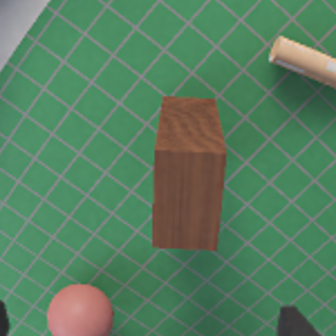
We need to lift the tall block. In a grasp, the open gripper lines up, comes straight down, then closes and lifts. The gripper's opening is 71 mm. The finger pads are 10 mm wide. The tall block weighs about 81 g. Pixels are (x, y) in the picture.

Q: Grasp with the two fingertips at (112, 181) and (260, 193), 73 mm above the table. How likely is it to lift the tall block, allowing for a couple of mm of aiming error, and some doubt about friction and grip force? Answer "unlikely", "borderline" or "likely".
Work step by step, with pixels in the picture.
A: Way in: clear.
The fingers overlap it by 16 mm from their tips.
Width at the pads: 30 mm
Once gripped, the pads press on it head-on.
Weight: about 81 g
Center of mass: (187, 164), 1 mm horizontally from the middle of where it's gripped
The pads can hold that.
Answer: likely
